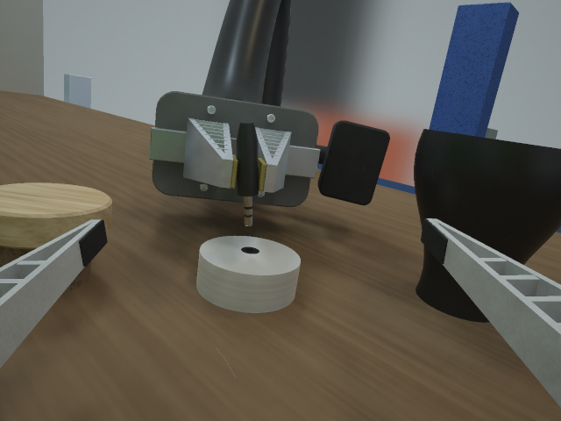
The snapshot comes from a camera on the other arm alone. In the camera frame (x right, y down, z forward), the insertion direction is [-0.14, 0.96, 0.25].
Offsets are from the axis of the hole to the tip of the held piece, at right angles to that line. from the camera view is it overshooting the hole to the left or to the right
to the left
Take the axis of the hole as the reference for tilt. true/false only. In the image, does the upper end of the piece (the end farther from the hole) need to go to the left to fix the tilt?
false
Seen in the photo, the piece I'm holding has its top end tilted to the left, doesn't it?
Yes
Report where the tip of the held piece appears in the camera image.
(248, 225)
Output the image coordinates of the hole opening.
(250, 250)
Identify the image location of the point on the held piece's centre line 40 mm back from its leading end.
(246, 131)
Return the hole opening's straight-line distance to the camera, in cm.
17.4 cm
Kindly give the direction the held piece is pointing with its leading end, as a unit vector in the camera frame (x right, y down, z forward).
[0.00, 0.96, 0.27]
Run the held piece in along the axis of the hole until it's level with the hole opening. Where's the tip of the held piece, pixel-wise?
(245, 251)
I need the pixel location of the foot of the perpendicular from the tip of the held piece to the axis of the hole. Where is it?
(253, 224)
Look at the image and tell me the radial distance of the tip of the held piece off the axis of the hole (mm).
3.1 mm
